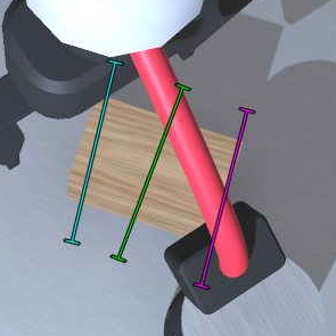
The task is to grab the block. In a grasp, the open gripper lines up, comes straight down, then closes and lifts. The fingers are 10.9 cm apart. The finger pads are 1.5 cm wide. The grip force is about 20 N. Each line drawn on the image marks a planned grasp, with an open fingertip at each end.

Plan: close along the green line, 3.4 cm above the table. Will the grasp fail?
No.
